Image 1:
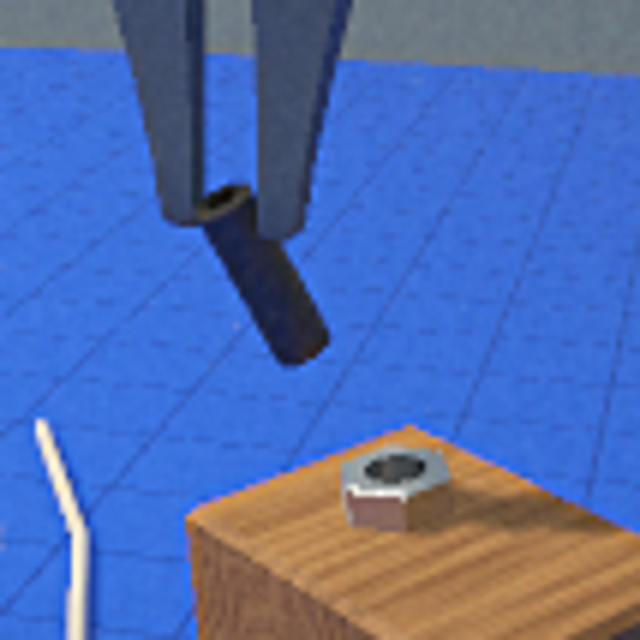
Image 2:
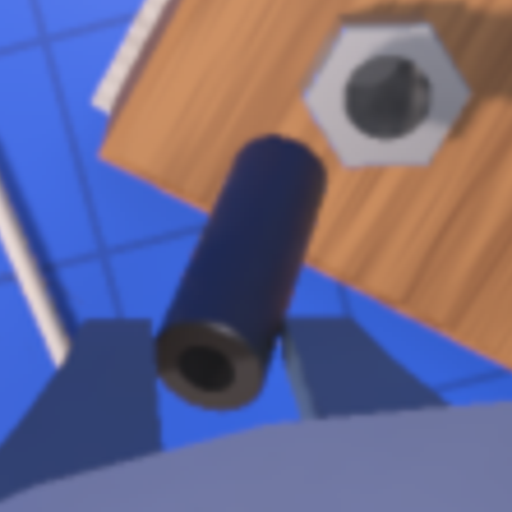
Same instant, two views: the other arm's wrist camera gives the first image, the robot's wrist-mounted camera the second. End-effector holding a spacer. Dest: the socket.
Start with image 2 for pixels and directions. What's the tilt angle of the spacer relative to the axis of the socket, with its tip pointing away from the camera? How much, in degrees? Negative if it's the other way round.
-11.1

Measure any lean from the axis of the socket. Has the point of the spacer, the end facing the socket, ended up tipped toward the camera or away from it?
Toward the camera

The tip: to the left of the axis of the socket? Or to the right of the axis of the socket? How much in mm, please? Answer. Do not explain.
Left, 12.8 mm

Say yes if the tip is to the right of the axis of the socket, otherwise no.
No

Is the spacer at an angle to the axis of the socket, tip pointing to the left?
No

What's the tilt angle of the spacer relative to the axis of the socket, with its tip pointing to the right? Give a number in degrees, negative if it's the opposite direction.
18.9

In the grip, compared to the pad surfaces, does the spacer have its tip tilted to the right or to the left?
Right

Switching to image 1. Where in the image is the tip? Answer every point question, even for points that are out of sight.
(304, 348)

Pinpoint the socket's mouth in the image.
(395, 469)

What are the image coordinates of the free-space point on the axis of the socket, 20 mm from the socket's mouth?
(386, 346)

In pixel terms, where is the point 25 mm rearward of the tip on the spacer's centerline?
(229, 213)

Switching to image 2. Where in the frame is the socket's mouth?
(387, 97)

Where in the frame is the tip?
(280, 175)

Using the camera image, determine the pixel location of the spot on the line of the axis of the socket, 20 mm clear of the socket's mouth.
(414, 152)

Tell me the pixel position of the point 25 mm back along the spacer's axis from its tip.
(214, 347)

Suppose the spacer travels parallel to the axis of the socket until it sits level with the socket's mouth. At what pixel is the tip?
(271, 119)

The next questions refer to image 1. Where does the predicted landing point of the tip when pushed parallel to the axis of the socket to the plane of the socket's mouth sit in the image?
(314, 466)

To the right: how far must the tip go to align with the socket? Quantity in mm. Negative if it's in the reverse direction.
12.4
